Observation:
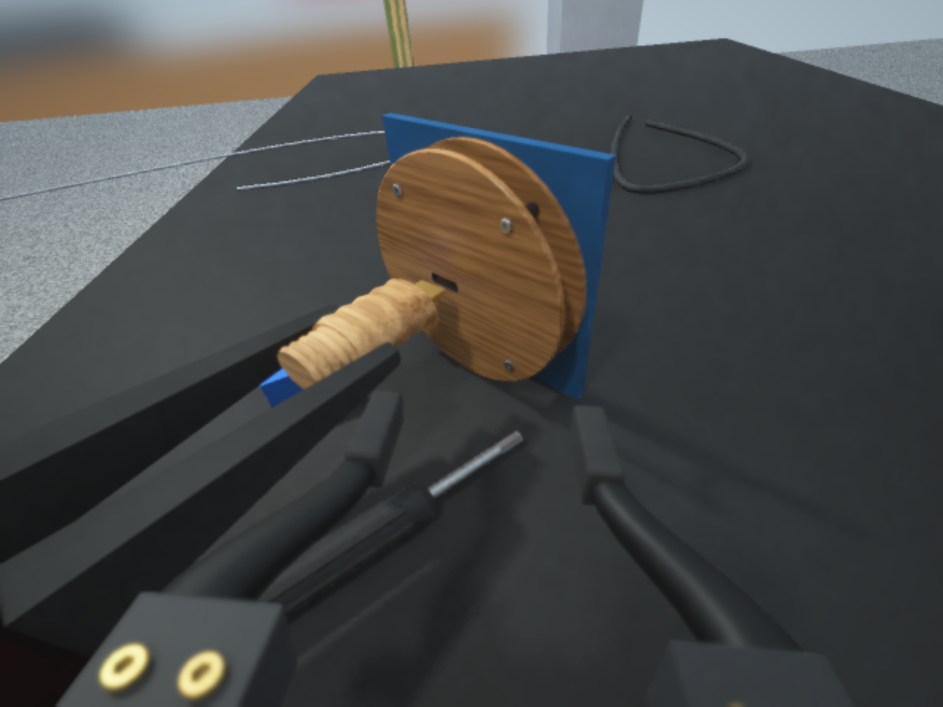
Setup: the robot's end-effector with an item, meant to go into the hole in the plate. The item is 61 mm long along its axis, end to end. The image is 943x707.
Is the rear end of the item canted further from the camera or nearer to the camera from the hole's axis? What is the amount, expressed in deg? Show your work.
If it were straight, the item would be seen about 58° from end-on
It's seen about 51° from end-on
Its rear end leans 58 - 51 = 7° nearer to the camera, so its tip points further from the camera
So: 7 degrees nearer
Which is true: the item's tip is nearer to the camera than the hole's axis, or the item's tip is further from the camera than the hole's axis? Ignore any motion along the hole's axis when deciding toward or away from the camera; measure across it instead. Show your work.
Tip at (433, 287), hole at (444, 282)
Gap along the axis ≈ 6.9 mm
Pushed straight in, it lands at (446, 279)
Its miss has a component of 2.9 px nearer to the camera
Scale that way ≈ 1.44 px/mm
Offset = 2.9 / 1.44 = 2.0 mm
So: nearer
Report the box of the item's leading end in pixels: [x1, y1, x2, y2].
[421, 280, 445, 294]
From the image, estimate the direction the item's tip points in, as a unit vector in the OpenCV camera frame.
[0.61, -0.50, 0.61]
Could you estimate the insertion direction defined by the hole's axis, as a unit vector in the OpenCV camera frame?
[0.67, -0.53, 0.52]
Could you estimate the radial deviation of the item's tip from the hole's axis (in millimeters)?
2.1
